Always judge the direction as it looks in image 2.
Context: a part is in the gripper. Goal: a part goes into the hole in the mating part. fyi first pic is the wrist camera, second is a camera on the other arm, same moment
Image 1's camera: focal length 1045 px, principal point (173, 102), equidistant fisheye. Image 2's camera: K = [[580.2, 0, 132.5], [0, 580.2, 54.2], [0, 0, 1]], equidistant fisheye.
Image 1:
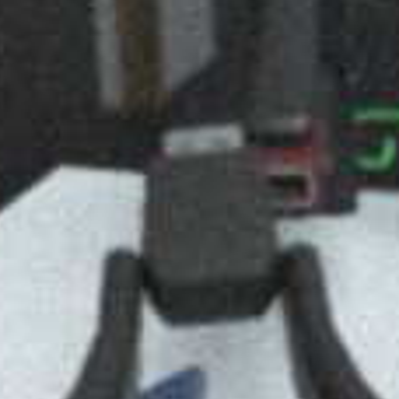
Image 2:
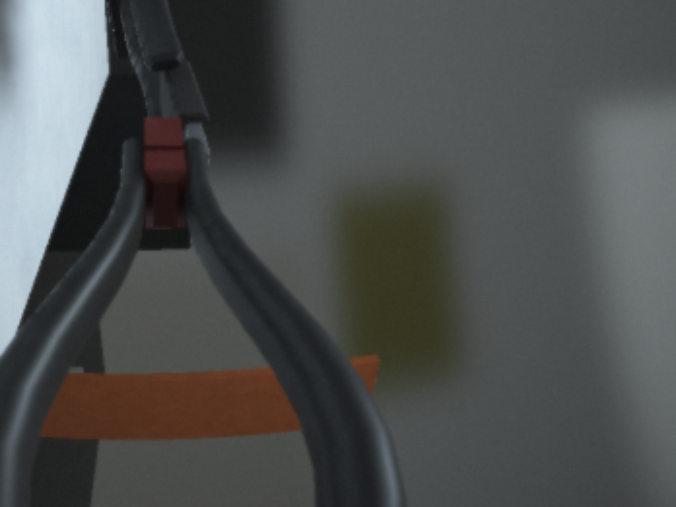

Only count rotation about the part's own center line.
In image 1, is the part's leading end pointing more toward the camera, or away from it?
away
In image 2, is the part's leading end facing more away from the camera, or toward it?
toward
